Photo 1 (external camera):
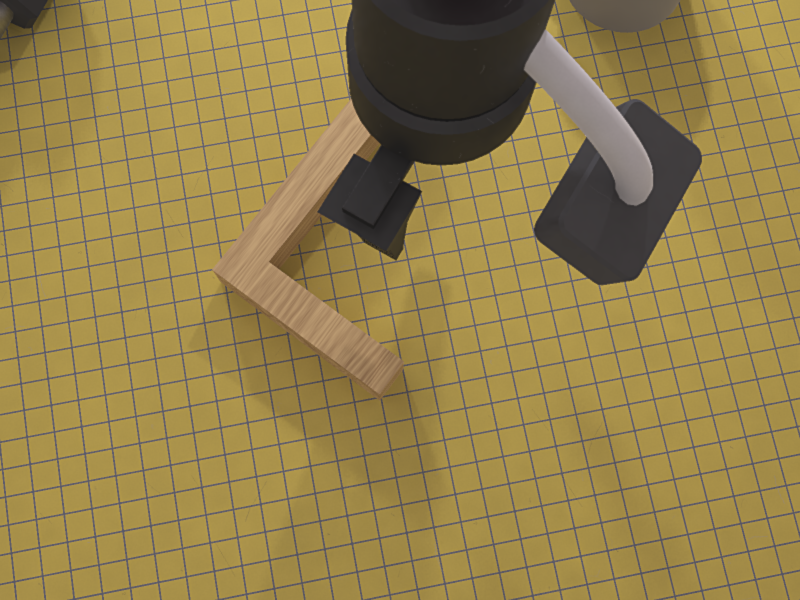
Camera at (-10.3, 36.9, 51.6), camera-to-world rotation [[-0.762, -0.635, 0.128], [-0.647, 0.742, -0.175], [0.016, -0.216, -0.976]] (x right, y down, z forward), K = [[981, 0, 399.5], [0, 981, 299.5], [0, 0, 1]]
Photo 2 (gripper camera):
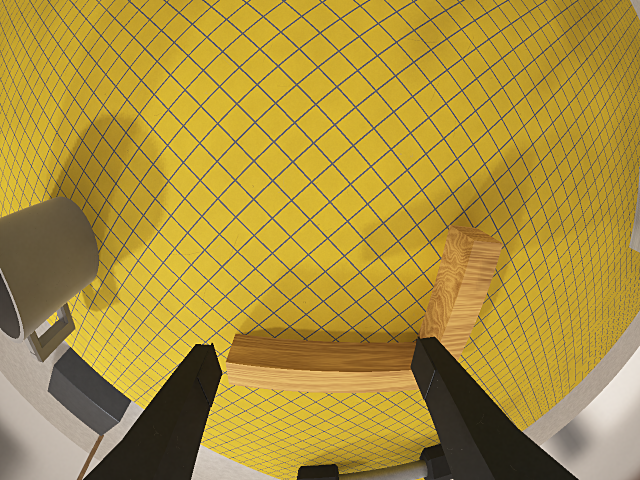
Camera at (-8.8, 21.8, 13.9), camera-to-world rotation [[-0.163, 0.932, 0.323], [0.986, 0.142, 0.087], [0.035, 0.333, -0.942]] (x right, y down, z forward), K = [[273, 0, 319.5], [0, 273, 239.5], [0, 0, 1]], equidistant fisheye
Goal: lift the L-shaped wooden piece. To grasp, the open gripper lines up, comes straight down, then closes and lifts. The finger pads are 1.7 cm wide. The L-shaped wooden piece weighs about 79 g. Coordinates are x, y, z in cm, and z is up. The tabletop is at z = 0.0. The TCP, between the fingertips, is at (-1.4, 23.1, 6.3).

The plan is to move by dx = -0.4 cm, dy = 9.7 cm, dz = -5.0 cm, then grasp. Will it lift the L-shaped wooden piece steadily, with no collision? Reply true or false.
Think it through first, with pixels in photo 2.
Open fingertips: (412, 309) and (511, 296)
Their height above the table: 1.3 cm
Way in: clear.
The fingers overlap it by 1.5 cm from their tips.
Width at the pads: 2.3 cm
Once gripped, the pads press on it head-on.
Weight: about 79 g
Center of mass: (385, 345), 4.9 cm horizontally from the middle of where it's gripped
The pads can hold that.
Answer: true

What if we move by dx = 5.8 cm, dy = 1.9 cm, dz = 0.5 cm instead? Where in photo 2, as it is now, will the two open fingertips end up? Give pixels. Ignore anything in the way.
(260, 442) and (408, 433)

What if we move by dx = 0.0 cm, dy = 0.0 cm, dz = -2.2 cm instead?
(230, 326) and (399, 321)

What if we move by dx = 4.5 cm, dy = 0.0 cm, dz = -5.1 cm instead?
(242, 353) and (365, 350)

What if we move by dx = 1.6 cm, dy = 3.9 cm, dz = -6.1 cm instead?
(309, 317) and (429, 309)

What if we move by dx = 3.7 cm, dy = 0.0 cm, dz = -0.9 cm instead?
(227, 395) and (382, 393)

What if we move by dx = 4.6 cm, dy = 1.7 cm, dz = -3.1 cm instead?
(265, 381) and (397, 374)

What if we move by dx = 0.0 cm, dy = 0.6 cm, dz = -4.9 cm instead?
(252, 297) and (394, 293)
